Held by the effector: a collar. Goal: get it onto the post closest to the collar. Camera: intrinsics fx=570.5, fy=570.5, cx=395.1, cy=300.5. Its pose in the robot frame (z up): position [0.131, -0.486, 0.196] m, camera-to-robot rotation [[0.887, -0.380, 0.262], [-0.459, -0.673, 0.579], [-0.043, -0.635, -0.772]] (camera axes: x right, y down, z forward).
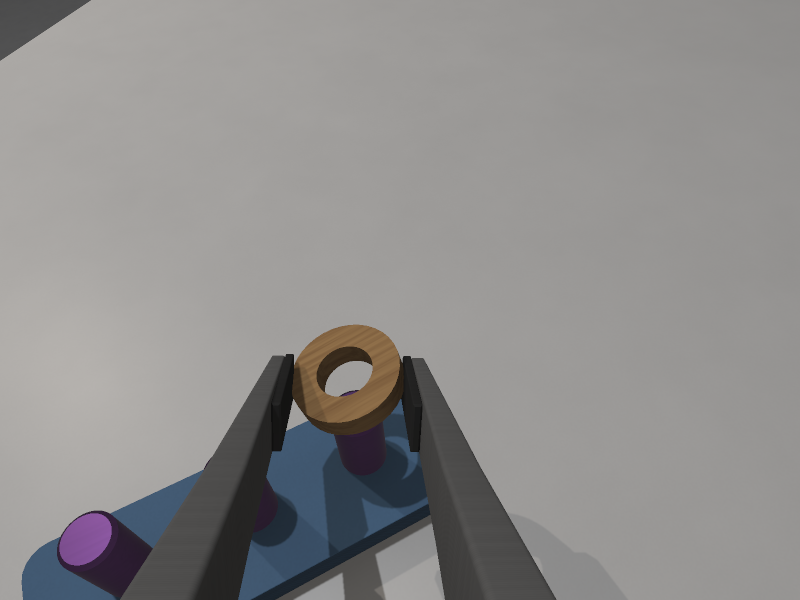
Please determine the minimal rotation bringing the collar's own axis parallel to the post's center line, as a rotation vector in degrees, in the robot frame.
[4, 9, 0]
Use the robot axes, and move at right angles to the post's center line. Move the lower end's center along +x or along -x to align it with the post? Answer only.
-x
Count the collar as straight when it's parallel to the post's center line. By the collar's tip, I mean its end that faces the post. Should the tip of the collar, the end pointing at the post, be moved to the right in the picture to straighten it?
No
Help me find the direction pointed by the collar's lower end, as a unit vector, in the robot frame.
[0.16, -0.07, -0.98]
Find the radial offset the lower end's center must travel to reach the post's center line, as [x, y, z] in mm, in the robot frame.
[-1.5, -3.0, 0.0]
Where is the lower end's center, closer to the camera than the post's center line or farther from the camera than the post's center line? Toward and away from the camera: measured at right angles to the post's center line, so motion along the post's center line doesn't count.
farther
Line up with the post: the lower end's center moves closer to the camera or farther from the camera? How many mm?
closer, 3.3 mm
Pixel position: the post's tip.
(354, 410)
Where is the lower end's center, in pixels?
(352, 384)
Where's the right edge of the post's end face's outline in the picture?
(376, 406)
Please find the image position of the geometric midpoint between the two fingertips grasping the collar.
(348, 375)
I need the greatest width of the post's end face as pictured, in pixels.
44 px
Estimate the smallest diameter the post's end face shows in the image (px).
39 px
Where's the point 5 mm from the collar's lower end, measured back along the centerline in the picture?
(347, 376)
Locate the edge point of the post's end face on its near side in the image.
(358, 430)
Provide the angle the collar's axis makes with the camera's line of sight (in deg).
35 deg
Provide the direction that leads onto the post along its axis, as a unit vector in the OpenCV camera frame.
[0.04, 0.63, 0.77]
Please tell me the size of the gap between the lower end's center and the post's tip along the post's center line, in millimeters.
9.5 mm
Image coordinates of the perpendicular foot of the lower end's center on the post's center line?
(351, 394)
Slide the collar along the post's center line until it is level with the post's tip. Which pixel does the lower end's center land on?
(355, 400)
